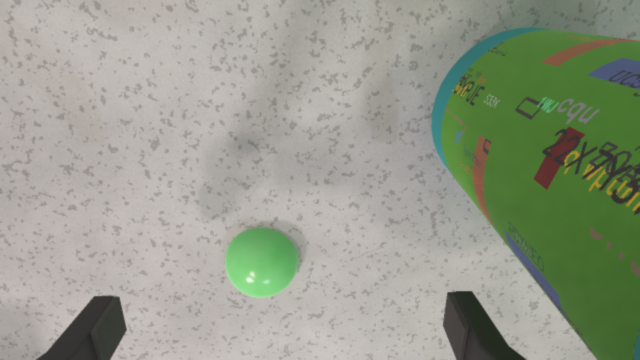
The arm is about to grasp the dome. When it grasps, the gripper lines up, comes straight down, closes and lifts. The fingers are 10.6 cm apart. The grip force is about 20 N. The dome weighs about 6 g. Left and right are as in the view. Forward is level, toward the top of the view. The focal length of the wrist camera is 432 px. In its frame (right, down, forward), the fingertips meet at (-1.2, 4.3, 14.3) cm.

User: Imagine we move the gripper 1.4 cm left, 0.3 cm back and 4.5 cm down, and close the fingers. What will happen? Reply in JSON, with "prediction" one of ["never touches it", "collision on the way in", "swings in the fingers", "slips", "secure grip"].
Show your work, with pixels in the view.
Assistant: Open fingertips: (134, 248) and (383, 245)
Their height above the table: 1.1 cm
Way in: clear.
The fingers overlap it by 0.4 cm from their tips.
They meet a corner or a slope.
That's too steep for friction to hold.
Answer: {"prediction": "slips"}

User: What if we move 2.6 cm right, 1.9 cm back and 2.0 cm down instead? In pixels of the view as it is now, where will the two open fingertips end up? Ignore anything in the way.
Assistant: (219, 317) and (490, 314)

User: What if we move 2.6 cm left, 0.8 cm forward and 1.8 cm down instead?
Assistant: (67, 262) and (361, 258)
